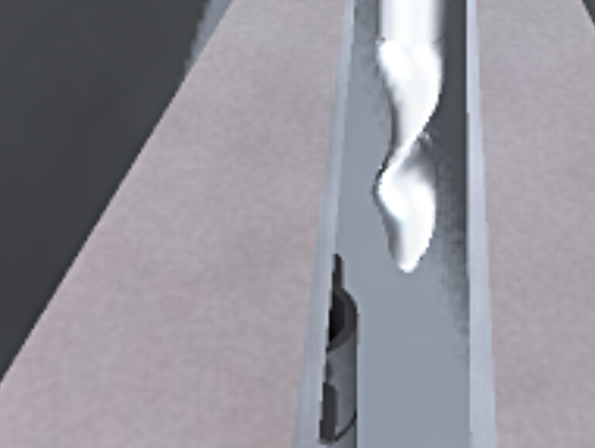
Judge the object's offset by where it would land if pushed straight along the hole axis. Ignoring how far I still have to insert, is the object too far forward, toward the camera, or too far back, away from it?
It's too far back.

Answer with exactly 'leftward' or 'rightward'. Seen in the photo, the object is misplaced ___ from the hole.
rightward

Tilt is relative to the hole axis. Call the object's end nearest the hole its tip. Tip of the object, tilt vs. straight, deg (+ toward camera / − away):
2°

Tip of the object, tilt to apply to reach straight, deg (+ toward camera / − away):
-2°

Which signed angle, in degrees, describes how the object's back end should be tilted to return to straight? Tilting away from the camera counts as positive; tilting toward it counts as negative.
-2°
